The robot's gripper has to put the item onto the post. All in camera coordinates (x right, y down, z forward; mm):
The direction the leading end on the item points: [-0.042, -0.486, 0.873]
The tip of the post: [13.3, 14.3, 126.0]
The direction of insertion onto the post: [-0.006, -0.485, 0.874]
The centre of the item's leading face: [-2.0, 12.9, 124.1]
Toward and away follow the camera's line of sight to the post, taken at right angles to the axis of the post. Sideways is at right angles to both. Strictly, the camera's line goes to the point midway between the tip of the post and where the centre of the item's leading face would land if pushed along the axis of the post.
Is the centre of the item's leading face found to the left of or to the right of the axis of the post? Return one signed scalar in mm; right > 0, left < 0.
-15.1
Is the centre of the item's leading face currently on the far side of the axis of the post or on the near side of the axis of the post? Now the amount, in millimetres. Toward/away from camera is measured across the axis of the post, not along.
near side, 3.5 mm
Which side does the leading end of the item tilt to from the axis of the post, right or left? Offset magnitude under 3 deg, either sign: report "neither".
neither
